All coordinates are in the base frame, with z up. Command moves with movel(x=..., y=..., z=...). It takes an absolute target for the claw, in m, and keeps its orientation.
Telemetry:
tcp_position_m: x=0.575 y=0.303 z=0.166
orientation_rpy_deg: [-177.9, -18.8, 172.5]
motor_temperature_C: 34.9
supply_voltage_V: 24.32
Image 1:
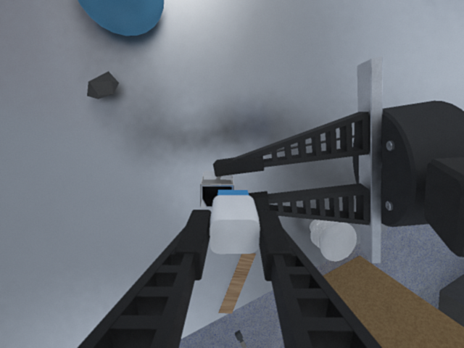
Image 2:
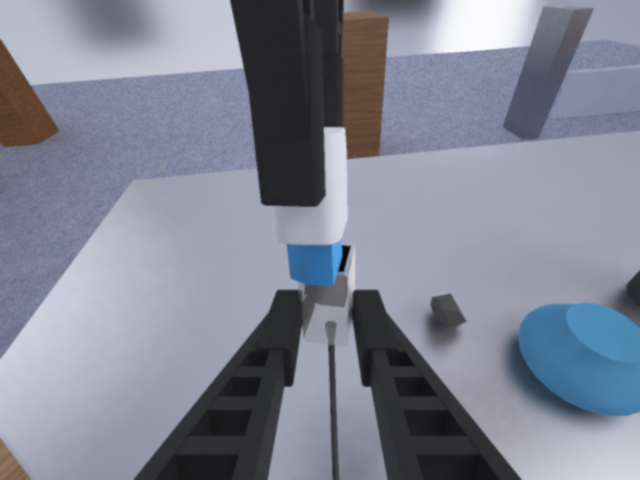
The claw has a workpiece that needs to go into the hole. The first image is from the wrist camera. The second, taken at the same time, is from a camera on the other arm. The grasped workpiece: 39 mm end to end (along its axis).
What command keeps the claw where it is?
movel(x=0.575, y=0.303, z=0.166)
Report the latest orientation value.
[-177.9, -18.8, 172.5]
